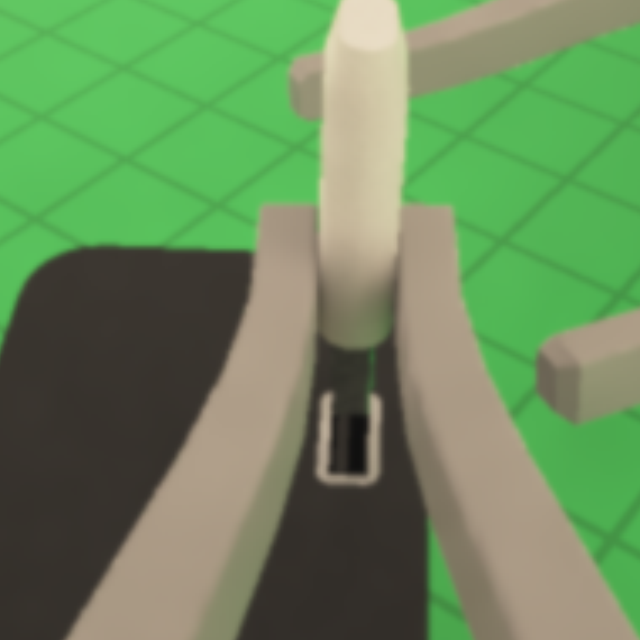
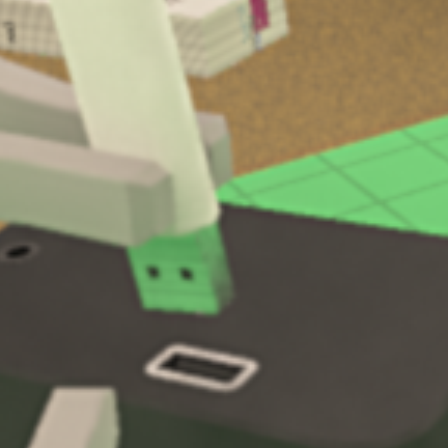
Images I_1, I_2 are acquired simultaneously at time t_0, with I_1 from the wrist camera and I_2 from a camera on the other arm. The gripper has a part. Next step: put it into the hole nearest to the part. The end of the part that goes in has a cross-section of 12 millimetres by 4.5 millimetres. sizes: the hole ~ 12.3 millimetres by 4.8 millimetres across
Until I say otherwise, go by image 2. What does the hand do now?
Swing the part's top 5° right and 2° closer to the camera, pivoting on its bottom. Then slide it straight in.
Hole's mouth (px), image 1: x=349, y=436
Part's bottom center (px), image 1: x=350, y=375
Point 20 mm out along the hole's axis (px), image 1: x=352, y=308
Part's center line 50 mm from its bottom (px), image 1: x=367, y=31
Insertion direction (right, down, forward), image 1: [-0.01, 0.88, 0.48]
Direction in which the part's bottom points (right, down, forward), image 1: [-0.03, 0.83, 0.56]
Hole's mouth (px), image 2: x=201, y=367
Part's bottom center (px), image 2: x=190, y=303
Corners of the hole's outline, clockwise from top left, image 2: x=154, y=369, x=175, y=351, x=249, y=366, x=229, y=385
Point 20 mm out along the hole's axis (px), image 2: x=178, y=235
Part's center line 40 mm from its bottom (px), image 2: x=110, y=16
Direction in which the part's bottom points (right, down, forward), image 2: [0.18, 0.91, 0.38]
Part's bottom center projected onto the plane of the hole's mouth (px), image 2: x=201, y=367
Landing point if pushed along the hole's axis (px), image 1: x=349, y=437

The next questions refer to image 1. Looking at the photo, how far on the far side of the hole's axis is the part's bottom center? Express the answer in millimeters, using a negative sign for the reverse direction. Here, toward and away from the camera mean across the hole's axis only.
0

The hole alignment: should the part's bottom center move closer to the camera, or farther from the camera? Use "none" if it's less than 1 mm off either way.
none
